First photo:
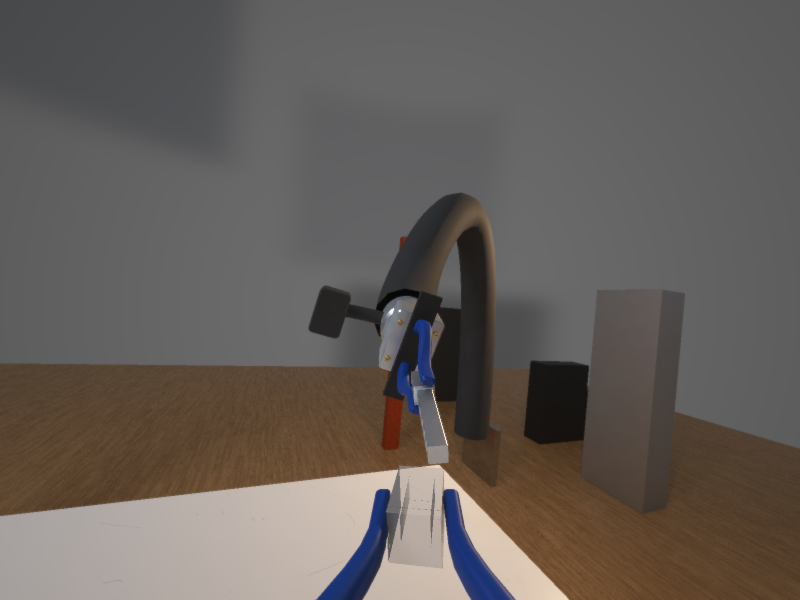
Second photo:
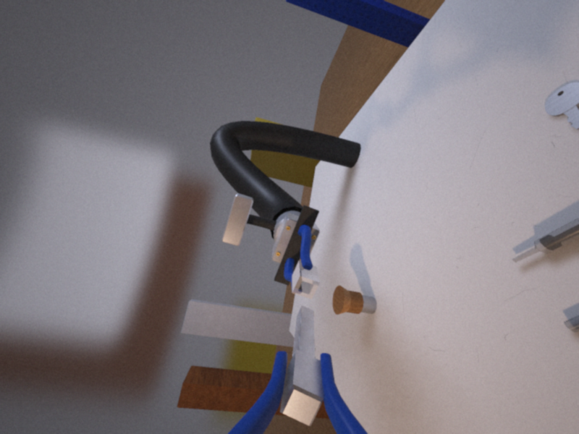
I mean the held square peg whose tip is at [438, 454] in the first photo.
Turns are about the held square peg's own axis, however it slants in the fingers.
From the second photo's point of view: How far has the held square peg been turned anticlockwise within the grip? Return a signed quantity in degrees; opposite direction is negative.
-24
